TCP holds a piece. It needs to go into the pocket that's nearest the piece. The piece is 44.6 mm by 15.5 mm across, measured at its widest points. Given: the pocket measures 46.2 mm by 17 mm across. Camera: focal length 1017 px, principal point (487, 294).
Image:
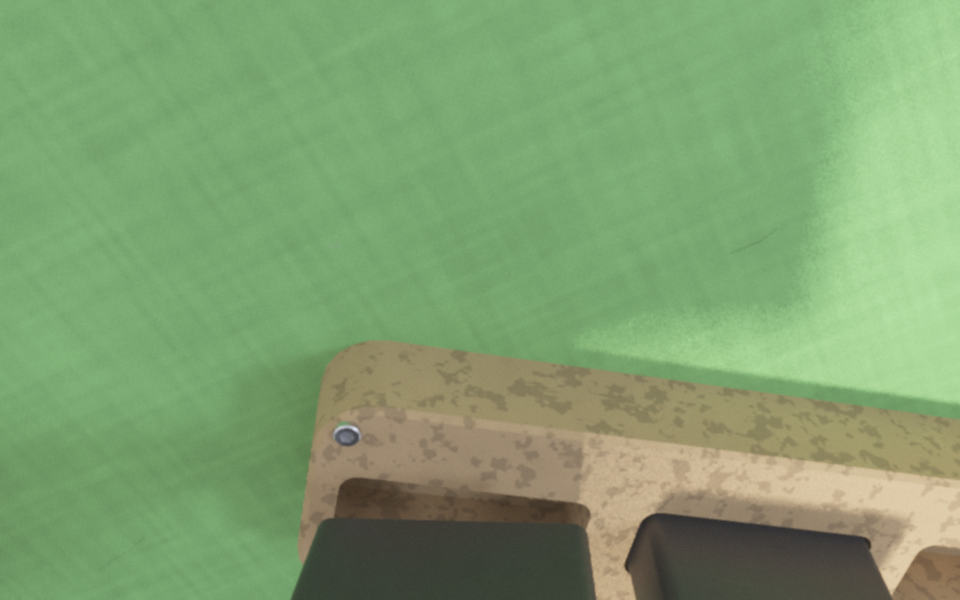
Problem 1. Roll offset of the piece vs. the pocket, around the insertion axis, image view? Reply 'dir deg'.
ccw 11
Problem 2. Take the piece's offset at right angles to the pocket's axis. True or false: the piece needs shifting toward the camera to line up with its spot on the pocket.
False
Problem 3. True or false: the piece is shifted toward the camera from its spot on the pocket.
True
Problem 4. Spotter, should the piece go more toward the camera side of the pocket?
No
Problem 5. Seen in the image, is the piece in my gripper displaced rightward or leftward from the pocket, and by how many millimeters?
Leftward, 1.8 mm
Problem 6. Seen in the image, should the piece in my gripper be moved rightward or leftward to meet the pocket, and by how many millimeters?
Rightward, 1.8 mm
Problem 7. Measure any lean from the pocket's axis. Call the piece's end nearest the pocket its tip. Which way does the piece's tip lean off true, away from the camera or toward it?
Away
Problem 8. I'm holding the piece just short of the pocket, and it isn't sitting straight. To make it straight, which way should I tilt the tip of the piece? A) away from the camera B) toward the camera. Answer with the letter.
B
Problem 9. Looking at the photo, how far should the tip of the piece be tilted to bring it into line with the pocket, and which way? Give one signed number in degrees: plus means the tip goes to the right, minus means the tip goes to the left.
-4°
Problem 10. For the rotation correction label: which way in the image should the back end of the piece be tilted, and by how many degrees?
Right, 4°
